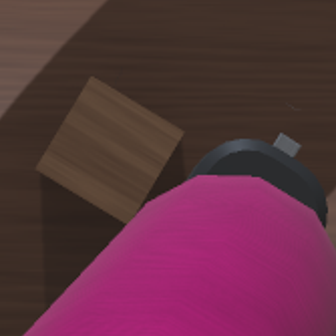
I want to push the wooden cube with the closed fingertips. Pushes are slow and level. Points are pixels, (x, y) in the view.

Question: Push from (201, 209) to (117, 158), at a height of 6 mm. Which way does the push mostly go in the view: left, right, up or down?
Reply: left

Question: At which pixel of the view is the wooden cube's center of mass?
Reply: (110, 152)

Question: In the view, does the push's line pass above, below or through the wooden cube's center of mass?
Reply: Through it

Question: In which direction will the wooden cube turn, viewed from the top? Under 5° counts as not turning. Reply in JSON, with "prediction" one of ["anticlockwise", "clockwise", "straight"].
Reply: {"prediction": "straight"}
